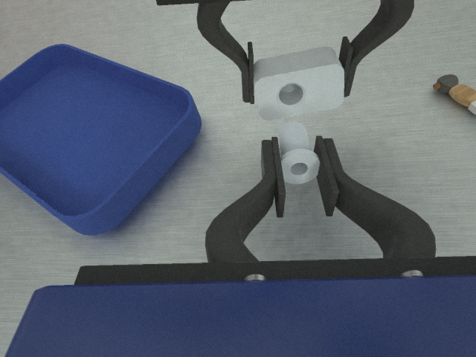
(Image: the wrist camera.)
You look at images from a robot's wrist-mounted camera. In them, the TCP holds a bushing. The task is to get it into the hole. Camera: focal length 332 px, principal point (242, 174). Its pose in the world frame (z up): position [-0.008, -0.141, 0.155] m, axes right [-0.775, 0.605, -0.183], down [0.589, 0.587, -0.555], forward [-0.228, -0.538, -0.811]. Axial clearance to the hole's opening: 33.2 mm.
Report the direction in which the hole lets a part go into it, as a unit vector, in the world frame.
[-0.56, -0.81, -0.19]

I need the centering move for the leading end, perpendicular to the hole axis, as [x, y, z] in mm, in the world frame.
[-2.3, 2.7, -4.7]

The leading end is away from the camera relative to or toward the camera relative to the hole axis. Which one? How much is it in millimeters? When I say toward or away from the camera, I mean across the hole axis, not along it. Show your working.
Leading end at (291, 133), hole at (291, 96)
Gap along the axis ≈ 33.2 mm
Pushed straight in, it lands at (282, 88)
Its miss has a component of 9.6 px toward the camera
Scale that way ≈ 1.91 px/mm
Offset = 9.6 / 1.91 = 5.0 mm
Final answer: Toward, 5.0 mm

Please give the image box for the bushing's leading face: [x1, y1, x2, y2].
[277, 121, 306, 144]

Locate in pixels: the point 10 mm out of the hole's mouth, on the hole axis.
(294, 108)

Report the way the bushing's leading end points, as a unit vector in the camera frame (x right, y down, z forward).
[-0.02, -0.70, 0.71]

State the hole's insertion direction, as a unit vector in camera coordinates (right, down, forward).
[-0.02, -0.70, 0.71]

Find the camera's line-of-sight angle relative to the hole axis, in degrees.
32 degrees
